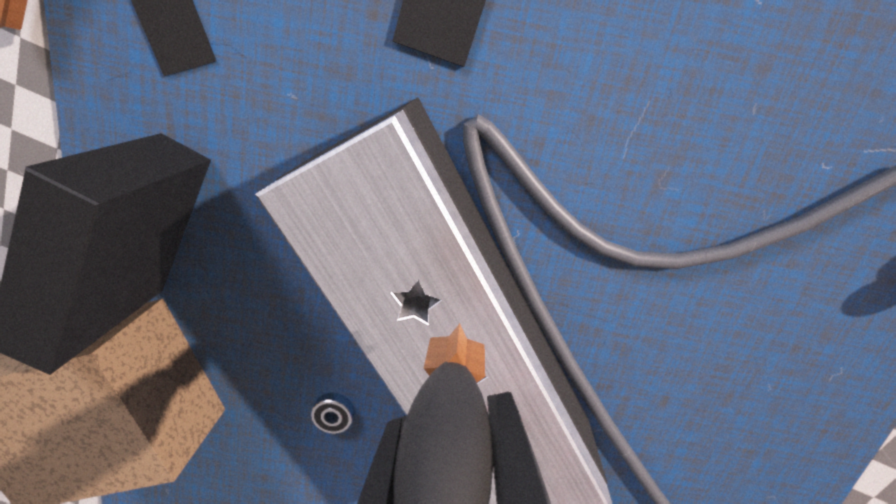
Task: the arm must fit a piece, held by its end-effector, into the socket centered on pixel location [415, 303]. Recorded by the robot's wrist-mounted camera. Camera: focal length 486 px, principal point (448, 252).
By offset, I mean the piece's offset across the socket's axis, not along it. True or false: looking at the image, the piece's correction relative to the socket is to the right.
False
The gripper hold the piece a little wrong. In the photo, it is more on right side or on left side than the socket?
Right side
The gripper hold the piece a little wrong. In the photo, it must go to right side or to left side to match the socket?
Left side
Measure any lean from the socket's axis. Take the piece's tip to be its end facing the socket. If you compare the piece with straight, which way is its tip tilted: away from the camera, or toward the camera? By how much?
Away from the camera, 6 degrees
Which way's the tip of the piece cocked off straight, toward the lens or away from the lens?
Away
